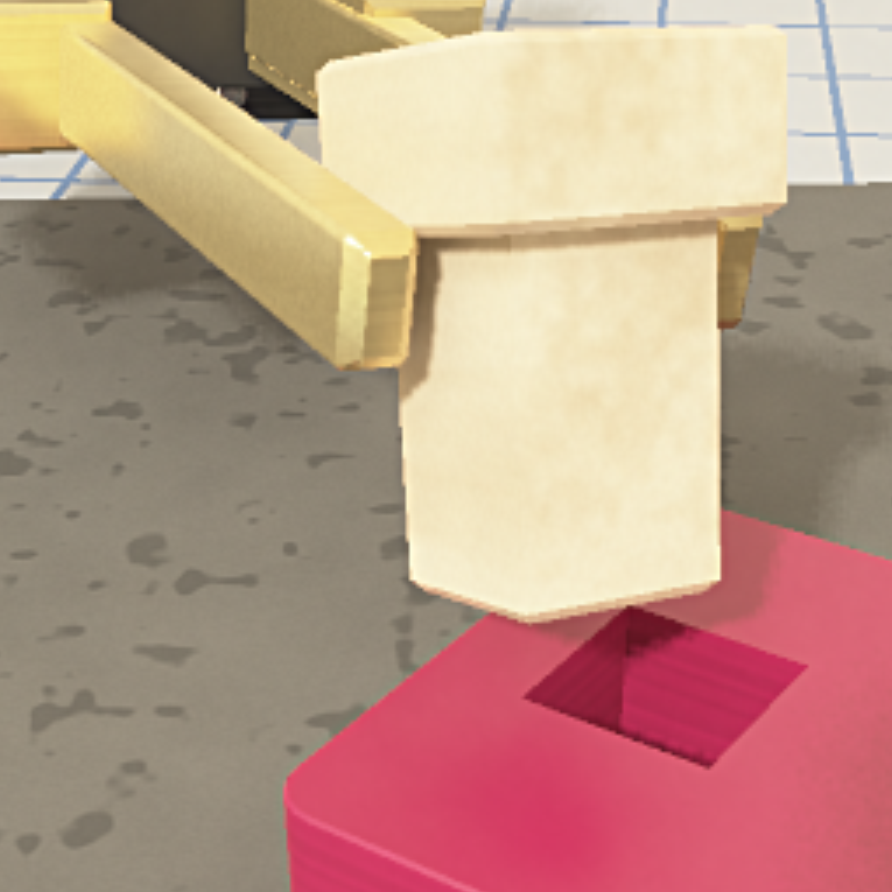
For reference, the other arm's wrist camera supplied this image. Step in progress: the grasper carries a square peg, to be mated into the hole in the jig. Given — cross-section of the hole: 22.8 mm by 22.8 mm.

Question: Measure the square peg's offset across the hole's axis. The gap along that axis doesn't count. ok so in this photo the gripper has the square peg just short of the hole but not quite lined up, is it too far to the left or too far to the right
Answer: too far to the left
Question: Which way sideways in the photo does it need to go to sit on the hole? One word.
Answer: right
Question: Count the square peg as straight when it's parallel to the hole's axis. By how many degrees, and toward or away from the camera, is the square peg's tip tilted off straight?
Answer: 19.3 degrees, toward the camera.
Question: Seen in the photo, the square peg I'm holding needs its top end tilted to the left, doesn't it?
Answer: No
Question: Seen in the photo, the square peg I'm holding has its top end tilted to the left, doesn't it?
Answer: Yes
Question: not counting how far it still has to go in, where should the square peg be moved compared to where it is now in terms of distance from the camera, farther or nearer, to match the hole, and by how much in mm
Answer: farther, 6.7 mm
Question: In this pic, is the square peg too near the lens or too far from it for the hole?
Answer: Too near
